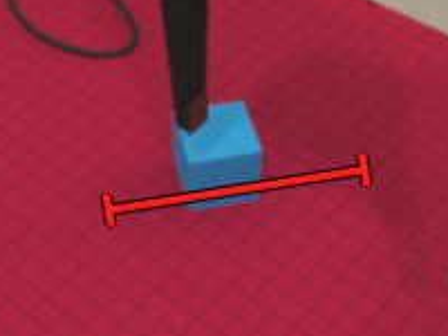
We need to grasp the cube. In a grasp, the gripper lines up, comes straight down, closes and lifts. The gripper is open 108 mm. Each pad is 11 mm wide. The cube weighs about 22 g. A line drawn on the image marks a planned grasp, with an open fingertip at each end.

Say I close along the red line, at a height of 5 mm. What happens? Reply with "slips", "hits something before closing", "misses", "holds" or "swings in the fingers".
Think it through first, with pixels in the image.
Open fingertips: (108, 210) and (364, 169)
Way in: clear.
The fingers overlap it by 25 mm from their tips.
Width at the pads: 29 mm
Once gripped, the pads press on it head-on.
Weight: about 22 g
Center of mass: (216, 155), 13 mm horizontally from the middle of where it's gripped
The pads can hold that.
Answer: holds
